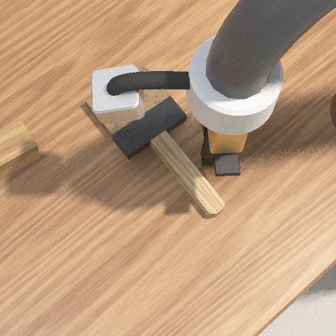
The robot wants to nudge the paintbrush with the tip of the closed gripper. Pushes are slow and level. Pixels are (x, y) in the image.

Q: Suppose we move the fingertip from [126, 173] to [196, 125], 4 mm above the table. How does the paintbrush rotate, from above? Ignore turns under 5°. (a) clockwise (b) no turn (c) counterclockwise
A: c
